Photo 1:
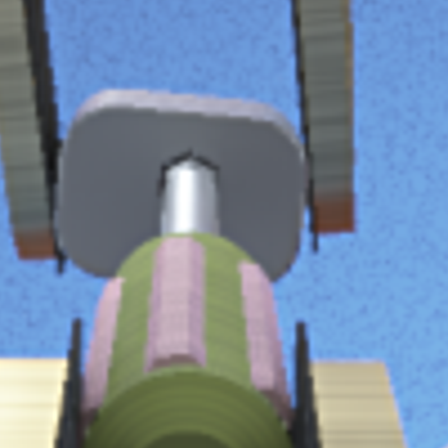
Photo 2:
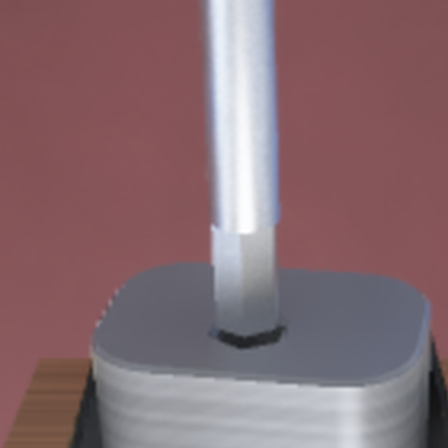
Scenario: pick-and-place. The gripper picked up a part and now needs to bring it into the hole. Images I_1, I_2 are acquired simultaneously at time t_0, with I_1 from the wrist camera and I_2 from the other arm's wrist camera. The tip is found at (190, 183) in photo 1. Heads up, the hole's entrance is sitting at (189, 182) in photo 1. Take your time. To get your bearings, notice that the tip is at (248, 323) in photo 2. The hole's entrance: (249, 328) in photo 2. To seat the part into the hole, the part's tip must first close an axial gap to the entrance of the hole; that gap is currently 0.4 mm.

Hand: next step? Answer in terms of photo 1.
Roll the part 5° clockwise, as seen from its tail end. Then slide it straight in.
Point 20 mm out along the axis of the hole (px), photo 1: (188, 210)
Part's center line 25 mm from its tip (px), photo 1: (190, 218)
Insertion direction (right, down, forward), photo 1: [0.00, -0.25, 0.97]
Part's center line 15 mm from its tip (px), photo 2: (242, 161)
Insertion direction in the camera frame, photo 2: [0.03, 0.86, 0.51]
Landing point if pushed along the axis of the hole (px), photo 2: (248, 327)
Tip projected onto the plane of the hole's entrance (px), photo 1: (190, 182)
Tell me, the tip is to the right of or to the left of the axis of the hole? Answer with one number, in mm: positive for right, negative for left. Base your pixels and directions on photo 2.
-0.2
